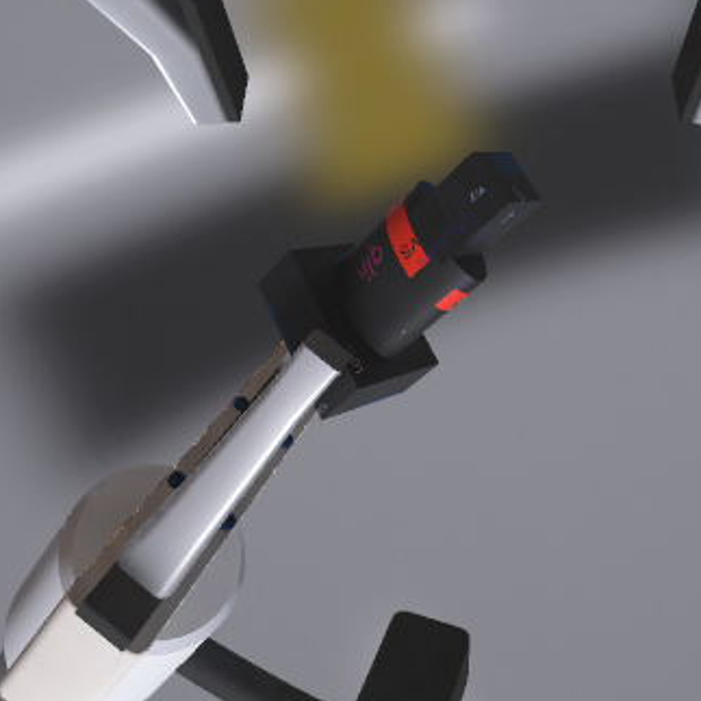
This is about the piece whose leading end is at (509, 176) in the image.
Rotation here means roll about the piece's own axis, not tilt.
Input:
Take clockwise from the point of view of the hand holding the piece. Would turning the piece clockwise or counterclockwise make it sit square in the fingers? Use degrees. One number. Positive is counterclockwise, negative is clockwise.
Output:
-28

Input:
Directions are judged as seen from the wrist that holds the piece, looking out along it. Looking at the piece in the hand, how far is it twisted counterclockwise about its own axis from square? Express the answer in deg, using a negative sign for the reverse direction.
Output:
28

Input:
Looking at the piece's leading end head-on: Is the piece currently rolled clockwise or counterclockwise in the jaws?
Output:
clockwise
